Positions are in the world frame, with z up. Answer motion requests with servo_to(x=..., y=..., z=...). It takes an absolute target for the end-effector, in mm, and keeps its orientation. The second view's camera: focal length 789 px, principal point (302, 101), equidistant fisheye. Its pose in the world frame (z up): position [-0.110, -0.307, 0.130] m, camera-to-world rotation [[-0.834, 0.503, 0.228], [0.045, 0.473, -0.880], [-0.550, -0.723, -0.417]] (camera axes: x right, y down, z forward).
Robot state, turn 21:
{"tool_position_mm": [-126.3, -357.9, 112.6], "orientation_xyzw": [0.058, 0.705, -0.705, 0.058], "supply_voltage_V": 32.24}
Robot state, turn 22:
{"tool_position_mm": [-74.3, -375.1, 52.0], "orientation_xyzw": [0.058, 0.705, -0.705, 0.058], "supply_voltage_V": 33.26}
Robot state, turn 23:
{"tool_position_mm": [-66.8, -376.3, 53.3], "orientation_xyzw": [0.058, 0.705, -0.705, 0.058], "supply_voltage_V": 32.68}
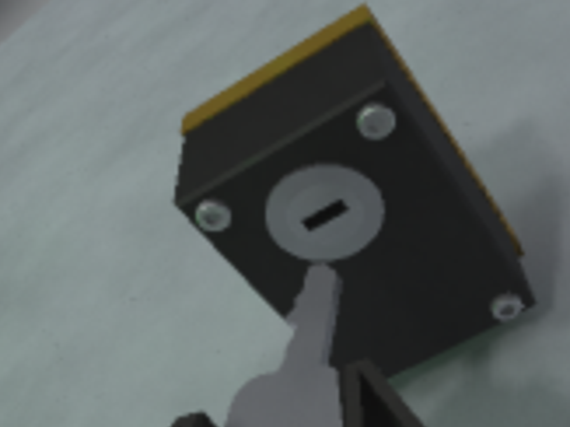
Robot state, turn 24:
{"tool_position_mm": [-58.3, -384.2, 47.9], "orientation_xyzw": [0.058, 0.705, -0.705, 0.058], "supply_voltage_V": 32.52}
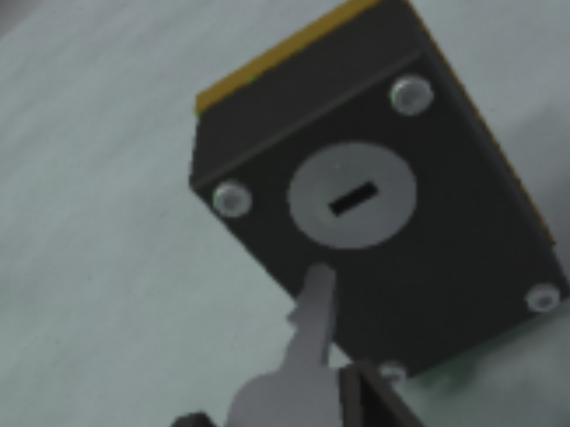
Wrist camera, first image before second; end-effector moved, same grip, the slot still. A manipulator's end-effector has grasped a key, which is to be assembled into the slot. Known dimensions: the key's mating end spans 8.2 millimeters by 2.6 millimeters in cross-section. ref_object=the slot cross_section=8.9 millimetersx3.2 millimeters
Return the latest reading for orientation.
[0.058, 0.705, -0.705, 0.058]
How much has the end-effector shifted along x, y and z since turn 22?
[16.0, -9.1, -4.1]
